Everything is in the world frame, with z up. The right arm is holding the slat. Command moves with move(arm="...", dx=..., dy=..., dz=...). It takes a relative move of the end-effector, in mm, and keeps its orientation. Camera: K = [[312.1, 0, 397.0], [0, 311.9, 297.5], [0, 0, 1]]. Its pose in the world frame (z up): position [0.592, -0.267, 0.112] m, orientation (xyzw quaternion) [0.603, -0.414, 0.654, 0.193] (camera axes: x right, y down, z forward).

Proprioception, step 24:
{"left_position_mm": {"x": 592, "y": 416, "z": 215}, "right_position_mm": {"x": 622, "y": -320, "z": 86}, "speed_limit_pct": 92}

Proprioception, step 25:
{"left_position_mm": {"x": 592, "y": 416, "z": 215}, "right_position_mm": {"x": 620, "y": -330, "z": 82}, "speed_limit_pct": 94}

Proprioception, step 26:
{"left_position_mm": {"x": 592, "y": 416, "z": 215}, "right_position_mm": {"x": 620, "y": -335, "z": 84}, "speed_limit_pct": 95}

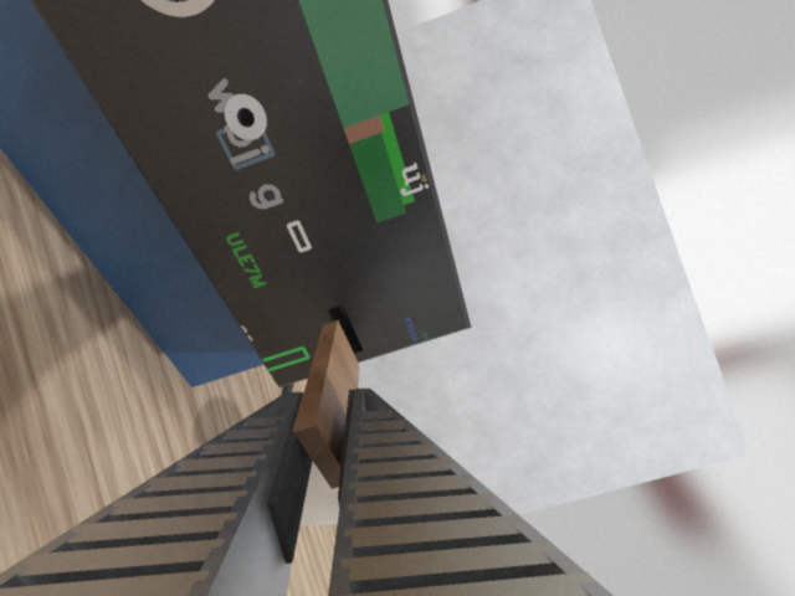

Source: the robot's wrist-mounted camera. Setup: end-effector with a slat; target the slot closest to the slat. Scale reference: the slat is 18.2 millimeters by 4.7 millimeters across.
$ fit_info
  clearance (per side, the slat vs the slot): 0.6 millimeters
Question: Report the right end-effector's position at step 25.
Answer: {"x": 620, "y": -330, "z": 82}

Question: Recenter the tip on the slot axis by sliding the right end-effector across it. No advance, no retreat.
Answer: move(arm="right", dx=0, dy=-1, dz=0)

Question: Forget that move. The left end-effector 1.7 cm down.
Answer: move(arm="left", dx=0, dy=0, dz=-17)
